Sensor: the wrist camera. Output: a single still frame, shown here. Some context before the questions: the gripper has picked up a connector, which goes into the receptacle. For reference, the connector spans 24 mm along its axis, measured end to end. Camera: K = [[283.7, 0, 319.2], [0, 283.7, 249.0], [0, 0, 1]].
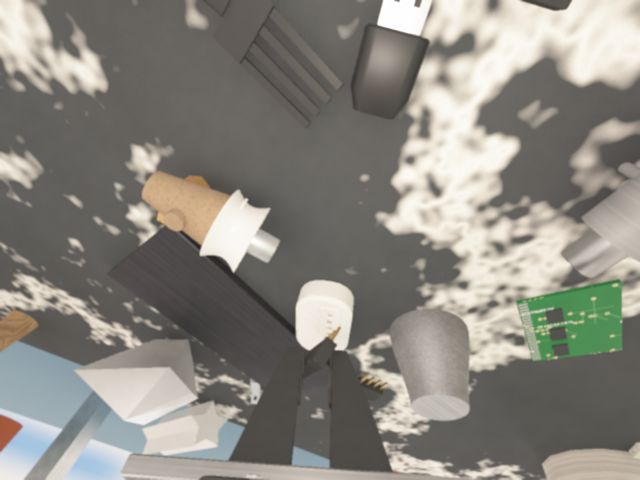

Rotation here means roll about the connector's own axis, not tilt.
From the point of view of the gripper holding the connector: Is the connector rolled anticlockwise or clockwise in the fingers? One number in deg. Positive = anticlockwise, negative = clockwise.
-26
